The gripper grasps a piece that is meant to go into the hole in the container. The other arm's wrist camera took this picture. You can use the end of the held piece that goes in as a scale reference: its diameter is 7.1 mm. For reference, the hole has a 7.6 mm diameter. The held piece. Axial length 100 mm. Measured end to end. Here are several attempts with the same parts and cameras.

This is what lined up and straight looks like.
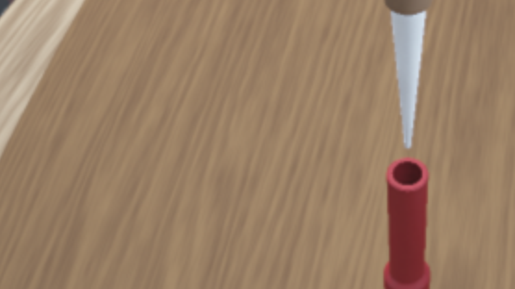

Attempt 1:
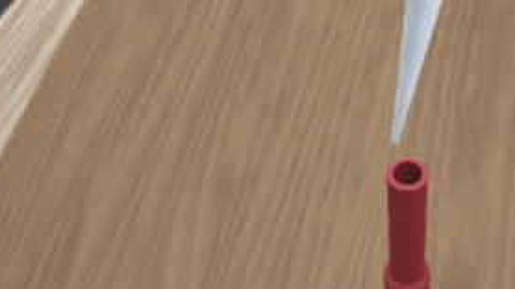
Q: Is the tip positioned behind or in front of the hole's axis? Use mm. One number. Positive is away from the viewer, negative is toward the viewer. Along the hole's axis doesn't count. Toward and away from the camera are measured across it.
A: -3

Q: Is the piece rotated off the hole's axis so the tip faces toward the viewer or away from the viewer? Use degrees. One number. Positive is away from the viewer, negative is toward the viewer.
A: -4

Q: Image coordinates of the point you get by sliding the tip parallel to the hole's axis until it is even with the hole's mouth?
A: (395, 182)

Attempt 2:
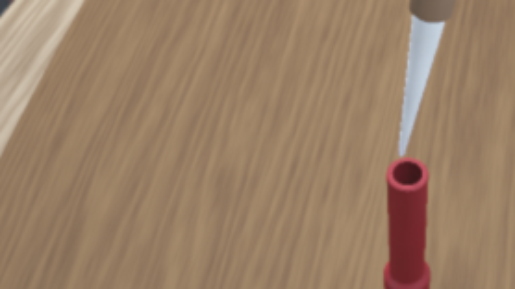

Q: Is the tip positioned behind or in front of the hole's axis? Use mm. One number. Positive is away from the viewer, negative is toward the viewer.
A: 4

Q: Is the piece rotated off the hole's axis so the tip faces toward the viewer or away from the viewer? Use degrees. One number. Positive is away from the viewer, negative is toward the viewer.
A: -4

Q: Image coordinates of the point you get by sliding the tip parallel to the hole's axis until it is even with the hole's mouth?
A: (401, 159)

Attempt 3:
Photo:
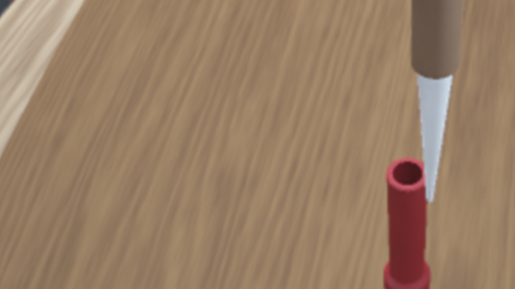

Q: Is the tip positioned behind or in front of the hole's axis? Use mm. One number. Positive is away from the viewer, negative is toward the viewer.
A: -11

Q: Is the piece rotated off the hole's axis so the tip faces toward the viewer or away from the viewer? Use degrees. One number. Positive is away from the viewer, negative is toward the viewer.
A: 0

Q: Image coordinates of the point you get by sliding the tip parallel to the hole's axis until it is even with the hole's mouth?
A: (429, 210)

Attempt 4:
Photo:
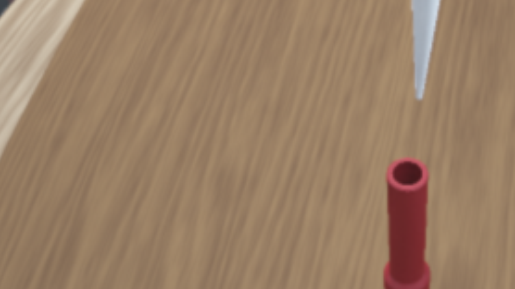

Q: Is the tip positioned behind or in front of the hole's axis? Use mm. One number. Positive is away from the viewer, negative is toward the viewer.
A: -1

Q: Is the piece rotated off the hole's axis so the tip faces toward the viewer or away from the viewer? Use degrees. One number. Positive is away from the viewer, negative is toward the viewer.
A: 3

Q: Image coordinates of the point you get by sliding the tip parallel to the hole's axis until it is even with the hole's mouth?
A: (417, 176)

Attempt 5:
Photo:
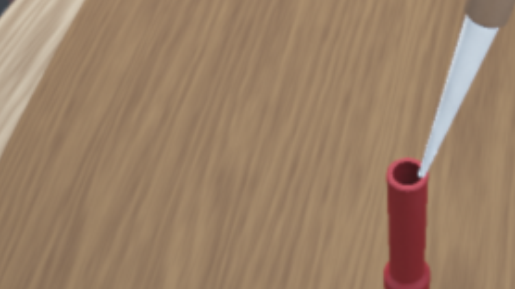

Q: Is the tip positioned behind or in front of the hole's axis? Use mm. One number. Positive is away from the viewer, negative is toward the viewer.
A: -7

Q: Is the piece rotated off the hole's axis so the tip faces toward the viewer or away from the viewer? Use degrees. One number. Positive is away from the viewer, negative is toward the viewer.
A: -11

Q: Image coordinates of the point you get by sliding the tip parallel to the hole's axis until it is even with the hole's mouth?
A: (420, 196)

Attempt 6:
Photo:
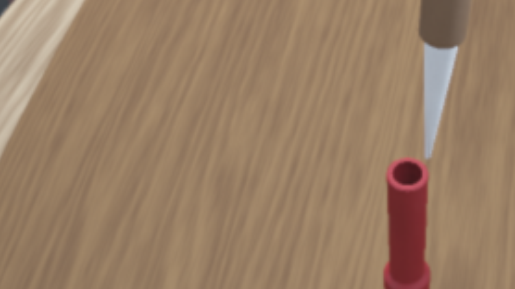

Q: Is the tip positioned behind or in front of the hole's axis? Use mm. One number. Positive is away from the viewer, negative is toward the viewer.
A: -1

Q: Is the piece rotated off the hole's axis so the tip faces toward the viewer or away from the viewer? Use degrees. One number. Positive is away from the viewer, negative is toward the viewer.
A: 6

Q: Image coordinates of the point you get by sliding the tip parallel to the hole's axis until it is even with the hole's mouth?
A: (426, 176)

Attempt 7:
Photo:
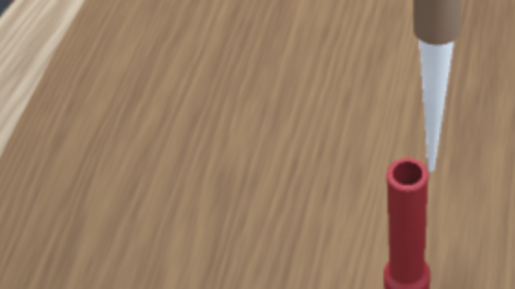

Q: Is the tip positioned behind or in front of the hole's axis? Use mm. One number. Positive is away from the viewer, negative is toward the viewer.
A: -2

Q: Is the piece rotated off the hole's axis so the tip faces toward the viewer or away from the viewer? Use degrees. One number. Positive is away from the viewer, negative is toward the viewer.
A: 0

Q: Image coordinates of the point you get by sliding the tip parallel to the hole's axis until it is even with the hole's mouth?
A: (430, 180)
